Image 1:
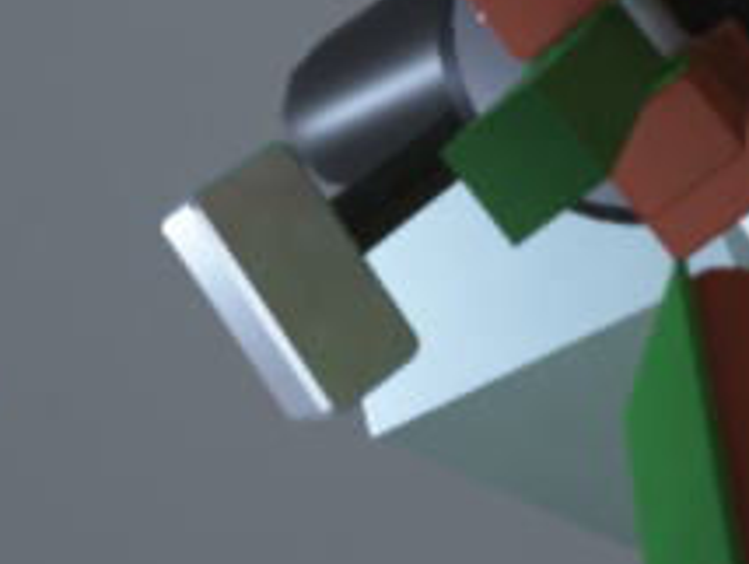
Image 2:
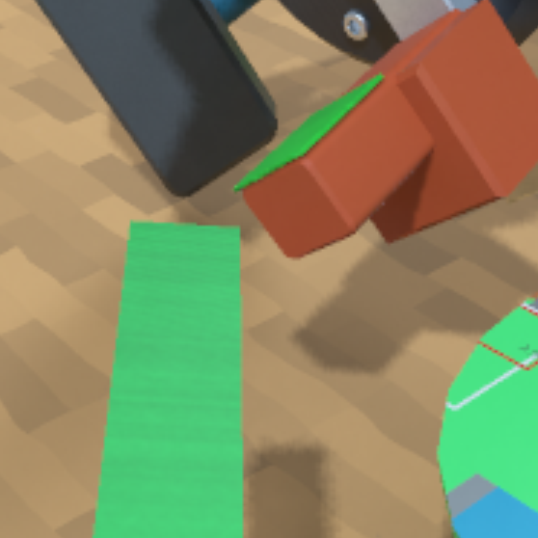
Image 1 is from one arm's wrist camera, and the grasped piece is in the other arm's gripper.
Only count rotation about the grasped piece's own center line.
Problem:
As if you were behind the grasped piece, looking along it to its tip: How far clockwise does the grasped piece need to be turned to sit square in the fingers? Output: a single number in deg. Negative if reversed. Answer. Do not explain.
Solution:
0
